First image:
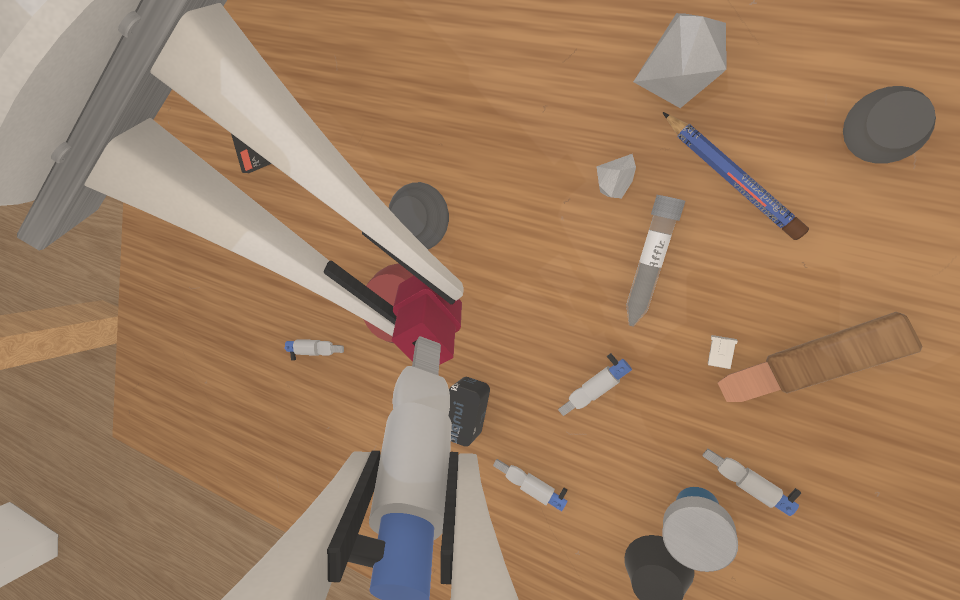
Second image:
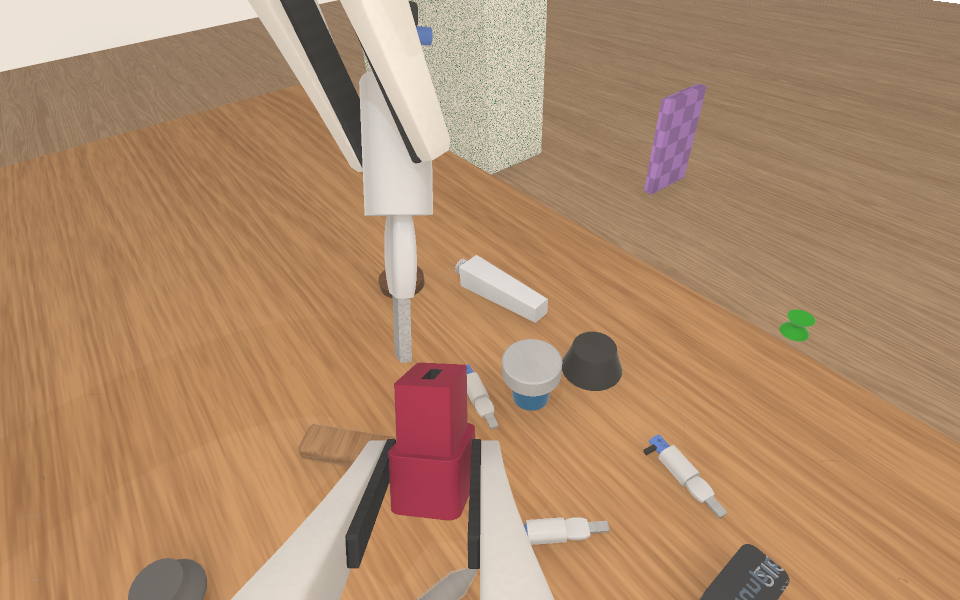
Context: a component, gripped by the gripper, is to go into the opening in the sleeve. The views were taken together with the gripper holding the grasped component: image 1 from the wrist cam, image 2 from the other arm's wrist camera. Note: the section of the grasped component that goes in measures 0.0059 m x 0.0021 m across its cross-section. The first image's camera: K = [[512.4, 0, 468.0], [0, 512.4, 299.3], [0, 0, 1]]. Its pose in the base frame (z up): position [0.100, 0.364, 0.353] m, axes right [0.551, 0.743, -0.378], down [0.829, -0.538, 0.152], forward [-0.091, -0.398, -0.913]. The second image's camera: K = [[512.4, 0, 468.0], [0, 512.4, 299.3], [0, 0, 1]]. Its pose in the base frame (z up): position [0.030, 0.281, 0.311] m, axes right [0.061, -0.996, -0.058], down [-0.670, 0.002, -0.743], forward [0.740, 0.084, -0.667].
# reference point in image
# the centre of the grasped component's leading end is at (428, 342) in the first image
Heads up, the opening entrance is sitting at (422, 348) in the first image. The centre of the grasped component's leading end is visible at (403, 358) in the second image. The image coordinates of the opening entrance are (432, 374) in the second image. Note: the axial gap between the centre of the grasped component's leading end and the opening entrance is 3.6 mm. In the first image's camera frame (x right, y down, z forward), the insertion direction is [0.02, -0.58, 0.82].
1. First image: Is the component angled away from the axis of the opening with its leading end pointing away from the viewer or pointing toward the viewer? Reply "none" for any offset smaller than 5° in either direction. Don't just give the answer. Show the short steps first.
If it were straight, the component would be seen about 40° from end-on
It's seen about 41° from end-on
Its rear end leans 41 - 40 = 1° away from the viewer, so its leading end points toward the viewer
So: none
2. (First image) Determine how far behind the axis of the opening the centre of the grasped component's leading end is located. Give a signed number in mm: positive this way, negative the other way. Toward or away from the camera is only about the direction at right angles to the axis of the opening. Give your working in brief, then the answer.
The first image: leading end at (428, 342), opening at (422, 348)
The second image: leading end at (403, 358), opening at (432, 374)
Let g be the gap along the axis, d the offset away from the first image's camera, and s the offset to the right in the first image
s ≈ 1.1 mm
In the first image it looks -1.7 mm out along the axis: 0.66 g + 0.75 d = -1.7
In the second image it looks 3.0 mm out along the axis: 0.95 g + 0.15 d + 0.26 s = 3.0
Solving: g = 3.7 mm, d = -5.6 mm
So: -5.6
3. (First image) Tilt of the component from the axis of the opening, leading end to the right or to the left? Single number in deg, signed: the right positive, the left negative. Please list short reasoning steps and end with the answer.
Leading end at (428, 342)
50 mm back along its center line: (406, 535)
If it were straight, that would be at (403, 533)
The difference has a component of 3.3 px to the right
At about 5.92 px/mm, that's 3.3 / 5.92 = 0.6 mm
Its rear end leans asin(0.6 / 50) = 1° that way, so its leading end points to the left
So: -1
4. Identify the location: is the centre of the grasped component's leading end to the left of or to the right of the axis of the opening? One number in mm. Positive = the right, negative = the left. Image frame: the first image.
1.1
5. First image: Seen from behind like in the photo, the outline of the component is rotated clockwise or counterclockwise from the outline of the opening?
counterclockwise
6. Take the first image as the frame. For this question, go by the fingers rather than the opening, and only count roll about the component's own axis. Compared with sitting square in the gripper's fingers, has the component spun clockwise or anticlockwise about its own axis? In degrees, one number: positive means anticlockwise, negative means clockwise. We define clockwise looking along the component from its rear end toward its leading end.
-25
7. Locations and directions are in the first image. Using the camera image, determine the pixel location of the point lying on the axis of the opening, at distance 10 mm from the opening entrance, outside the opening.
(419, 375)
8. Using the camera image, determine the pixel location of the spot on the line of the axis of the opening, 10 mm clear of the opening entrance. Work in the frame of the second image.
(430, 321)
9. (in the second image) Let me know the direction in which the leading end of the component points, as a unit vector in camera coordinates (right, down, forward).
[0.01, 0.99, 0.14]
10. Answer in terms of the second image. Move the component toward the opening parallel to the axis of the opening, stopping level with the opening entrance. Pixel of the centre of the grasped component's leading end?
(403, 377)
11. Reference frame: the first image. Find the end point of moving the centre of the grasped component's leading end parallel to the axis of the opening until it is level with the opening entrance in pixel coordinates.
(429, 333)
